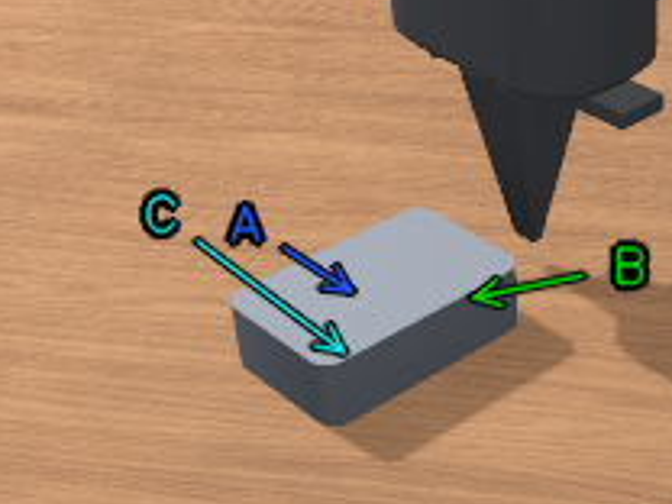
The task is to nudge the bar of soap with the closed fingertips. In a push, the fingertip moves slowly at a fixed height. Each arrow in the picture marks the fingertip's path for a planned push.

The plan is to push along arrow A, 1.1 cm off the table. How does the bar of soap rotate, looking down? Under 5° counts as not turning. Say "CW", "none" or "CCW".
none
